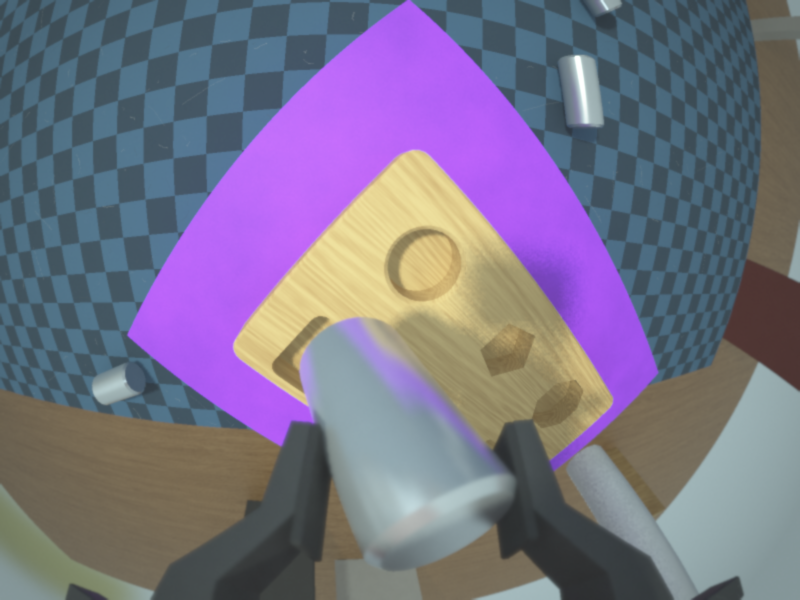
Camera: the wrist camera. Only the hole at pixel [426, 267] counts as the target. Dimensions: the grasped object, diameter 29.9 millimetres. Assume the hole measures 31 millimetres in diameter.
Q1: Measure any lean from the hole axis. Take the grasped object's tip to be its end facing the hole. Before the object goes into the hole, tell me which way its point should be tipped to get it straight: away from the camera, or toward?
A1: Away
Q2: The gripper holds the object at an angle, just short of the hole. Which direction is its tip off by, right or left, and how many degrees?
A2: Left, 13 degrees
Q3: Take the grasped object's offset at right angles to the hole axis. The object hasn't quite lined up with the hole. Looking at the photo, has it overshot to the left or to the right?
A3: It has overshot to the left.
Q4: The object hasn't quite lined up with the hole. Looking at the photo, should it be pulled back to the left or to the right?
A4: It should be pulled back to the right.
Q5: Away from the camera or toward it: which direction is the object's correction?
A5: Toward the camera.
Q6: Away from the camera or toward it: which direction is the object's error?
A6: Away from the camera.
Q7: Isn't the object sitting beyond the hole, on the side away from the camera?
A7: Yes
